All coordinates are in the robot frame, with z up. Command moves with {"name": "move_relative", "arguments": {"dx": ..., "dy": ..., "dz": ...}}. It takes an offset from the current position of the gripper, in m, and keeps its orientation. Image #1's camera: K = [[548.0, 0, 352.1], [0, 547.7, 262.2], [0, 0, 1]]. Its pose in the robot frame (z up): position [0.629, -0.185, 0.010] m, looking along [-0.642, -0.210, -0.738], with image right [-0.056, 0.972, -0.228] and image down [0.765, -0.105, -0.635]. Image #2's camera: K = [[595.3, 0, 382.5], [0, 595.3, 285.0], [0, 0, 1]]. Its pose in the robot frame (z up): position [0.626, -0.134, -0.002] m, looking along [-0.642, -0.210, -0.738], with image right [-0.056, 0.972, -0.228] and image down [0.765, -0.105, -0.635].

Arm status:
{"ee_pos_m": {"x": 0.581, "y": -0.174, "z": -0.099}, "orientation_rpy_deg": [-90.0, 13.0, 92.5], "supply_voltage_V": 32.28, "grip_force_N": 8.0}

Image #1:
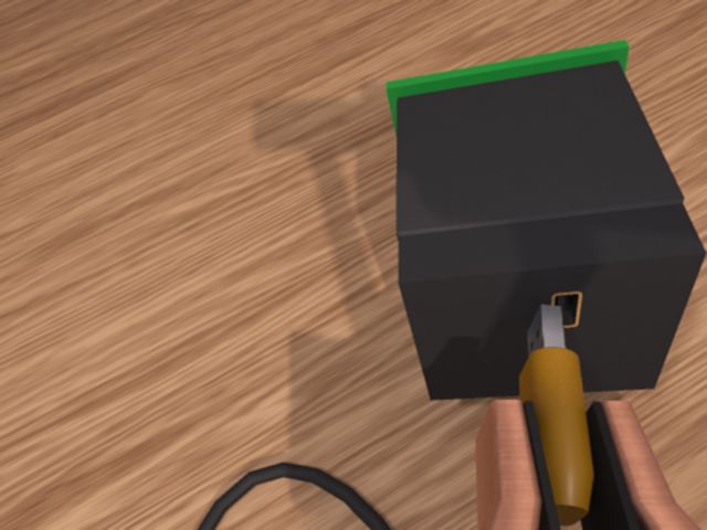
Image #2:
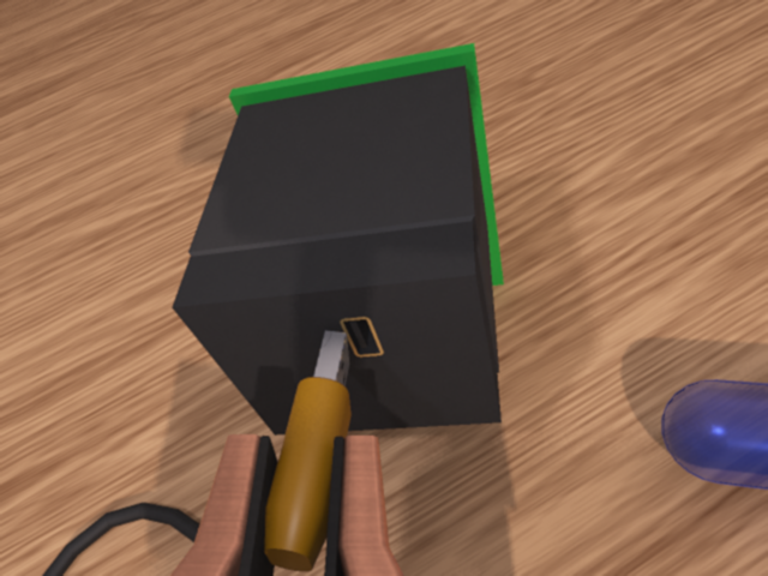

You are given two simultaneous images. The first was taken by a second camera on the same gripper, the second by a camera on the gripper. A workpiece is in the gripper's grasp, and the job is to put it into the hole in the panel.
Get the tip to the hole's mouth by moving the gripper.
{"name": "move_relative", "arguments": {"dx": -0.002, "dy": 0.005, "dz": 0.000}}
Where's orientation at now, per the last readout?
[-90.0, 13.0, 92.5]
